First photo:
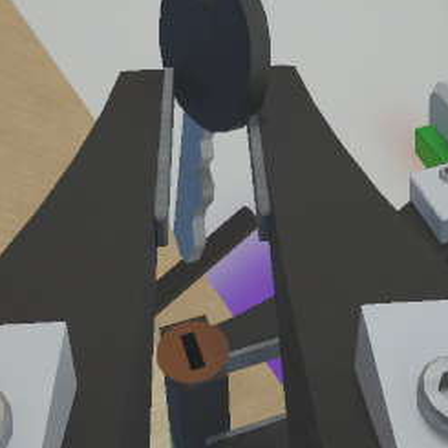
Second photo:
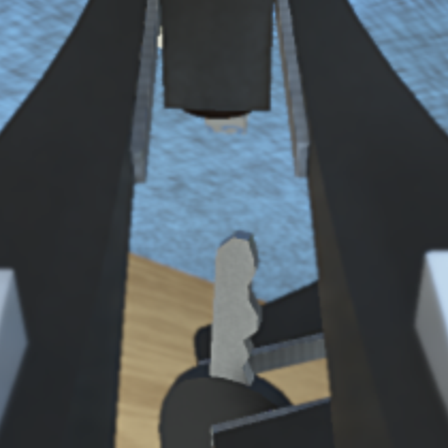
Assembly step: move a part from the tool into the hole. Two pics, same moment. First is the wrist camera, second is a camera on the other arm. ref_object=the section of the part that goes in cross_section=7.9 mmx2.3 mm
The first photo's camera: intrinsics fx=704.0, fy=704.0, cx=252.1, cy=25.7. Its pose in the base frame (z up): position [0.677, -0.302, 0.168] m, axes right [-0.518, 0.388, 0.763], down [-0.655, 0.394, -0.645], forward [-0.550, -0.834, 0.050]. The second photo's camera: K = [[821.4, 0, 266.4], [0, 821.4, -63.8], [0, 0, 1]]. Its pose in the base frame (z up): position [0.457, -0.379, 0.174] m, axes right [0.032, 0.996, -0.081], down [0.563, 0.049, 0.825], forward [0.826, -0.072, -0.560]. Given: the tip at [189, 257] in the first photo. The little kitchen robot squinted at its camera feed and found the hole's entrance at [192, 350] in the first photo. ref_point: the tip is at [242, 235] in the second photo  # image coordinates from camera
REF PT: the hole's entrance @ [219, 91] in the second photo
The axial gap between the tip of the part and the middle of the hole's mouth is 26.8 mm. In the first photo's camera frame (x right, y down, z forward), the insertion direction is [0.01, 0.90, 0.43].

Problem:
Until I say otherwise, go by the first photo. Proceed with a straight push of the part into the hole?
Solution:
Not yet. Swing the part's rear end 8 degrees left and 4 degrees to the near side, pivoting on its tip. Turn it 15 degrees clockwise, as seen from its rear end. Shift the part 0.6 mm left and 3.6 mm to the far side. Then guide it straight in.

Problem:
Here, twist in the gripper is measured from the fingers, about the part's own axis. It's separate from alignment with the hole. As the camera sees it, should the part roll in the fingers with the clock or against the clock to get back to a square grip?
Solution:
with the clock

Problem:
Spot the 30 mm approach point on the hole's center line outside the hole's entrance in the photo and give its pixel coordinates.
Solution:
[184, 228]

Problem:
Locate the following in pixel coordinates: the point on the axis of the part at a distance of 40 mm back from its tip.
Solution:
[210, 40]

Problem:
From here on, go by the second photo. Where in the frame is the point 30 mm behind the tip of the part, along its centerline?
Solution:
[233, 391]

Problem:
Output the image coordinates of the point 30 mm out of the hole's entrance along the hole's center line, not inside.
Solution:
[220, 250]

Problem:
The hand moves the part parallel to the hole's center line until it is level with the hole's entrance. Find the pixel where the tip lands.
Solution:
[244, 91]

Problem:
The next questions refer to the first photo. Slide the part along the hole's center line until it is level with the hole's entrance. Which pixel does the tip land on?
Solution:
[196, 366]
